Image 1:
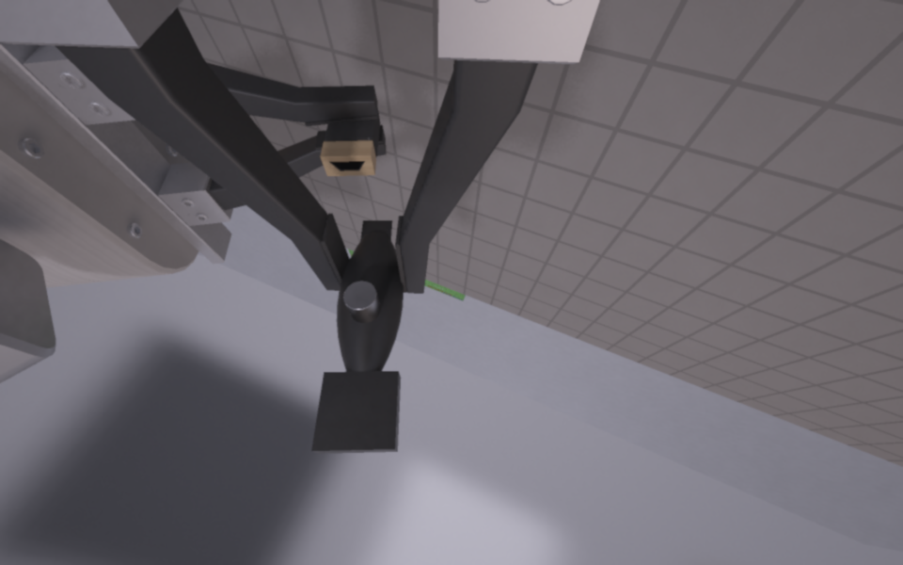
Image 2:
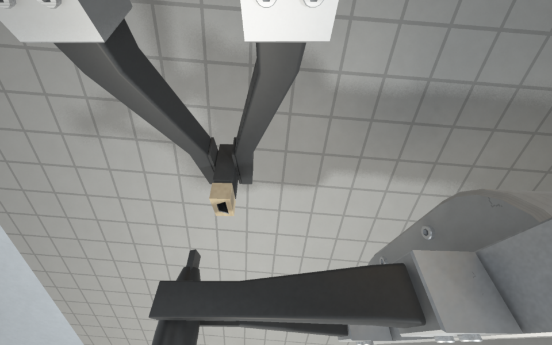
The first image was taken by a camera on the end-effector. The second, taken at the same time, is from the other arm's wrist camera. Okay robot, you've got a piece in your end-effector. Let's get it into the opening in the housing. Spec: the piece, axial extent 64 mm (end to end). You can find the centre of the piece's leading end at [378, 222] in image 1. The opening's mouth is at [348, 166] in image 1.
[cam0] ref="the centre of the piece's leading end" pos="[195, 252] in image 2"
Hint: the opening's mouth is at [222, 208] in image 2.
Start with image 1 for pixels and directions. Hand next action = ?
Shift the piece 0.0110 m left and 0.0070 m to the near side. Then push it straight in.
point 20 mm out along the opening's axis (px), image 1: [340, 215]
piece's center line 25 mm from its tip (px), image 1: [371, 293]
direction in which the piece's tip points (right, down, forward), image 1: [-0.02, -0.86, 0.52]
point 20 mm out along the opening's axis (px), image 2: [214, 262]
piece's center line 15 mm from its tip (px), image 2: [185, 297]
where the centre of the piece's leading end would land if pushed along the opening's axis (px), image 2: [202, 216]
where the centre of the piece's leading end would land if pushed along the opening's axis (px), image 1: [381, 188]

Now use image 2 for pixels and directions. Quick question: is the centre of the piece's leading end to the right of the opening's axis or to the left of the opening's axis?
left

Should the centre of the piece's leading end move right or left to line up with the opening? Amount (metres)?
right, 0.0072 m
